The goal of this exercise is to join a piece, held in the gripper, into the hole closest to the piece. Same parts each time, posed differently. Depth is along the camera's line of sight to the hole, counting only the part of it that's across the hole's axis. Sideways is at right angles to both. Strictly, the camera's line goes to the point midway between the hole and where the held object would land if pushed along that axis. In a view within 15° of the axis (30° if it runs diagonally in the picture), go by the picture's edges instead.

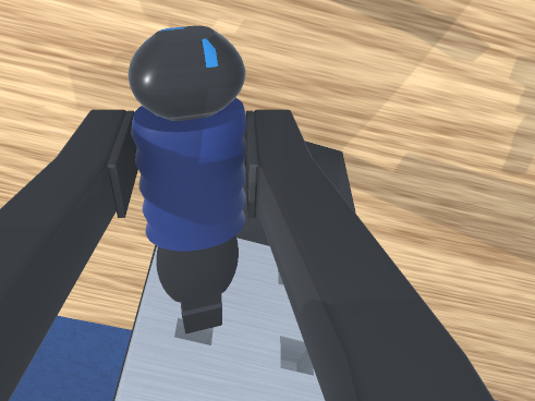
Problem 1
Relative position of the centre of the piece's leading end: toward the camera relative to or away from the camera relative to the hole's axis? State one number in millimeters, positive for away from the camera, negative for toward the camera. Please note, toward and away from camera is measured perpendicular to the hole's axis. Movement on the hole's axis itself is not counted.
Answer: -3.6
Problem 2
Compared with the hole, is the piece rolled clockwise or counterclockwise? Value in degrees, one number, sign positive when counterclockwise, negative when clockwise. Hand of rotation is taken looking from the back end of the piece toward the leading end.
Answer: 19

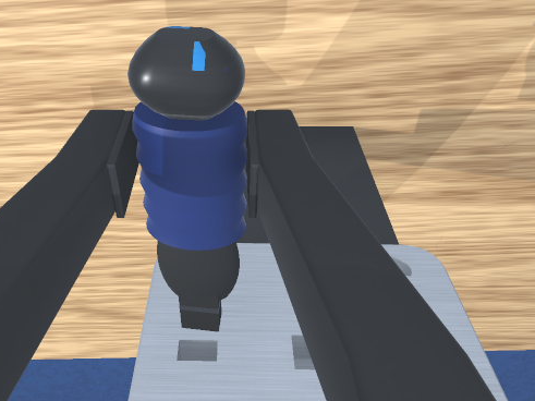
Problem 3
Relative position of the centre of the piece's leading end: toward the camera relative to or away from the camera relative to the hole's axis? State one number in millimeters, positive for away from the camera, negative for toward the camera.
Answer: 2.5
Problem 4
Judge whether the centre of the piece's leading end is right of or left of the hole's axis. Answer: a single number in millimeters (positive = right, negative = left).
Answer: 1.8
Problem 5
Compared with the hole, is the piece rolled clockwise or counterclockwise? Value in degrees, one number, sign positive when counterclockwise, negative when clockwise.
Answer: -6

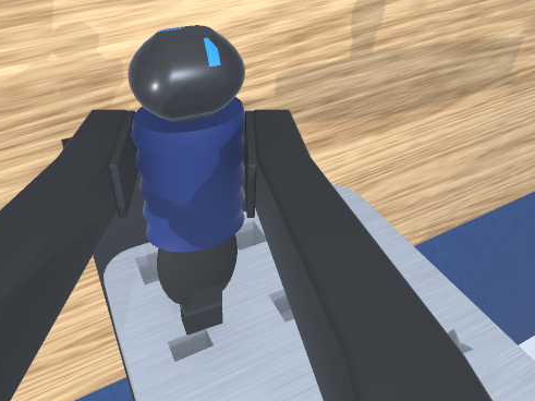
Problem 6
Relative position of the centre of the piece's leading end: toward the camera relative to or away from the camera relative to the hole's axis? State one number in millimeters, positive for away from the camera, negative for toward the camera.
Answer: 3.8
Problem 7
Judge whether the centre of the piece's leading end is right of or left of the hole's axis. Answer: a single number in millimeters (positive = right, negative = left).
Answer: 3.7
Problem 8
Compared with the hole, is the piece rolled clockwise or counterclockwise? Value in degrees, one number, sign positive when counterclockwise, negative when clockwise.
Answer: -4

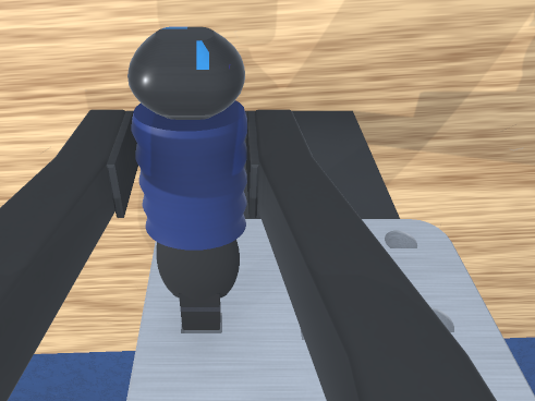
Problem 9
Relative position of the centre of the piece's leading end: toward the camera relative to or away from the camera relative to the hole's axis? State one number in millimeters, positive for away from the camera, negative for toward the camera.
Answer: 0.0
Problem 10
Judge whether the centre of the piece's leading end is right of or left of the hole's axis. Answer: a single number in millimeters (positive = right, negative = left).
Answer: 0.0
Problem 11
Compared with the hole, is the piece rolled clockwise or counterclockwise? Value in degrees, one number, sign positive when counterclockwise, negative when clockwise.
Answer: 0

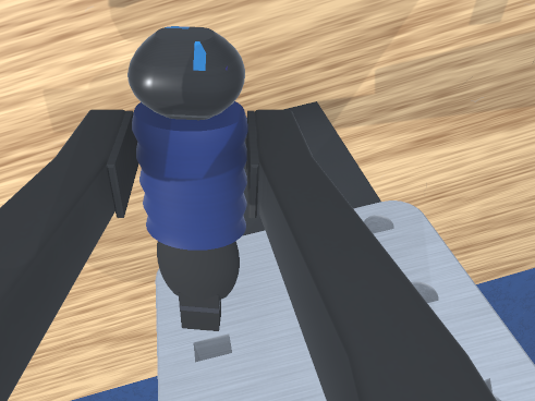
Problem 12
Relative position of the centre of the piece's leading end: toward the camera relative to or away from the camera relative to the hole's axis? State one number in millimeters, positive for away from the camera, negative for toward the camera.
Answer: -1.5
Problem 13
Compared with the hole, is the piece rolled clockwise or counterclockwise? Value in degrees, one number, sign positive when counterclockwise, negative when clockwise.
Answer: -14

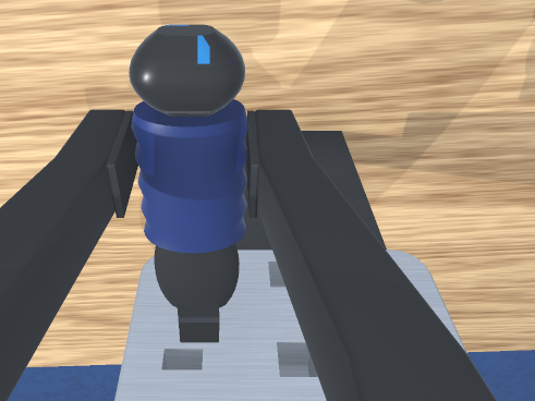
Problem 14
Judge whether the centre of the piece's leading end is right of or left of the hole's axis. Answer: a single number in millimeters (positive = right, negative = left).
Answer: 5.5
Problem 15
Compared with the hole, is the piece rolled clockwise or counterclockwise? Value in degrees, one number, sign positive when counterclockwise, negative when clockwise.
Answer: 0

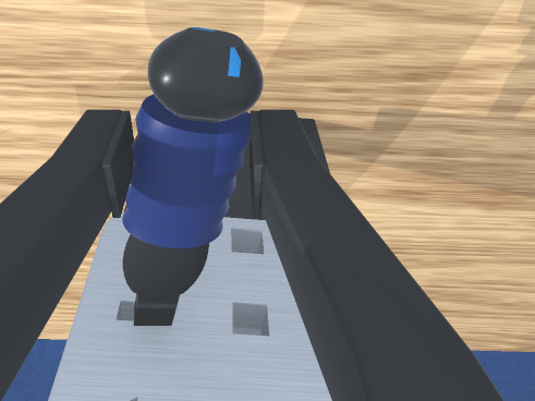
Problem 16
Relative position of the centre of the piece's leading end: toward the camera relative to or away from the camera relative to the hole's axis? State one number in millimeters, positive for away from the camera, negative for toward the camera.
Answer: -4.4
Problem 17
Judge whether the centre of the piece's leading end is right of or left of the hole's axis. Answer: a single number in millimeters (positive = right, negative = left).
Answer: 4.1
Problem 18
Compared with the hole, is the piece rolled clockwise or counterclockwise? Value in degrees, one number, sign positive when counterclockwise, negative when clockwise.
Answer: 9

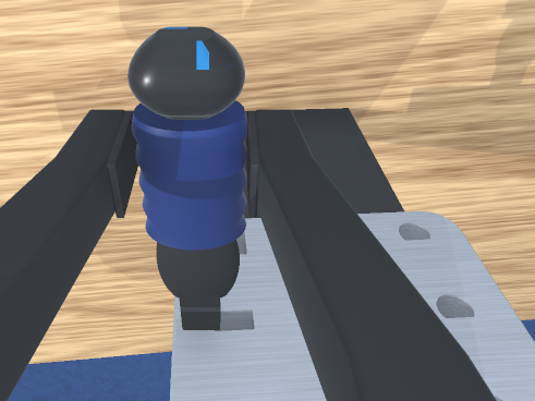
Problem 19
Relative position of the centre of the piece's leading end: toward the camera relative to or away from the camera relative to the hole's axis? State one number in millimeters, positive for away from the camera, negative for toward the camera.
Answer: -1.9
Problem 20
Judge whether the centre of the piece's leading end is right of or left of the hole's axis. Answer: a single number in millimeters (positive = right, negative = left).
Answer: -9.3
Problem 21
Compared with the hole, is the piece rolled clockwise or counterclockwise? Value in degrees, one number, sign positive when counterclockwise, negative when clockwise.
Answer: -3
